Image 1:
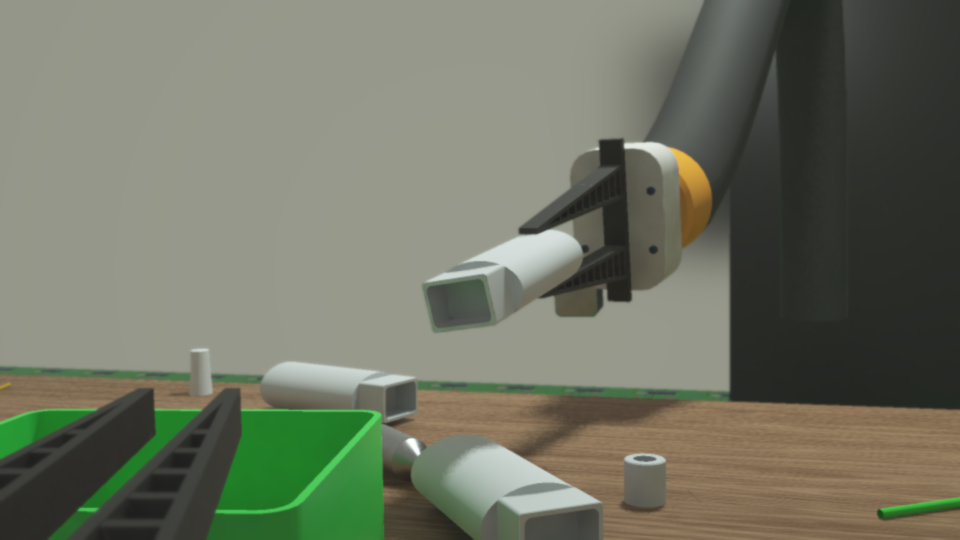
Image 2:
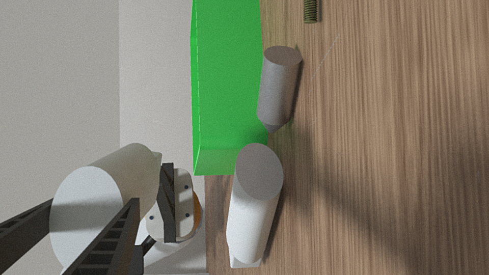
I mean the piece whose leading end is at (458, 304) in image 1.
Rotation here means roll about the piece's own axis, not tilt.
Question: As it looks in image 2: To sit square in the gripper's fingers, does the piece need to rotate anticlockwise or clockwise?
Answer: anticlockwise
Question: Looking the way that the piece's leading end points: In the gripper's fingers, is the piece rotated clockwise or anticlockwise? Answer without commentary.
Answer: clockwise
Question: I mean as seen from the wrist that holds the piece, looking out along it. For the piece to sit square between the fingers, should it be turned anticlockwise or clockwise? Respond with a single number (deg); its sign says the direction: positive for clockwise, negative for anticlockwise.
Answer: -9
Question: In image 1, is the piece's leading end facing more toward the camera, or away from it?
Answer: toward
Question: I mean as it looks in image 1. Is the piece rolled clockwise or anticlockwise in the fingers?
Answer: anticlockwise
